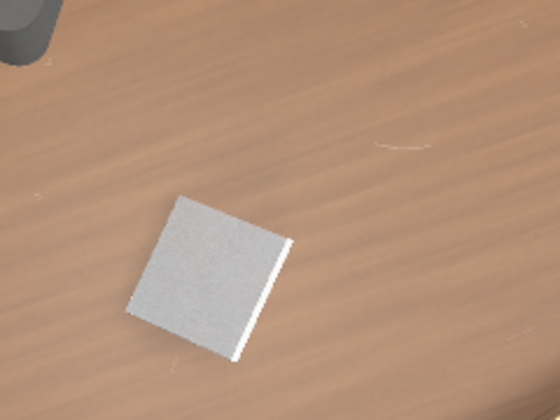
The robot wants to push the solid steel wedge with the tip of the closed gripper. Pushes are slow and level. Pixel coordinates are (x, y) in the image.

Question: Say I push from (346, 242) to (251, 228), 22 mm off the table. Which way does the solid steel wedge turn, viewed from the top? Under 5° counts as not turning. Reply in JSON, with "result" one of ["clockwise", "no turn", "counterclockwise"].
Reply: {"result": "counterclockwise"}

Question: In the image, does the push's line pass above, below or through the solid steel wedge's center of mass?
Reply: Above it

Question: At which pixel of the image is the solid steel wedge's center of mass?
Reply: (220, 283)
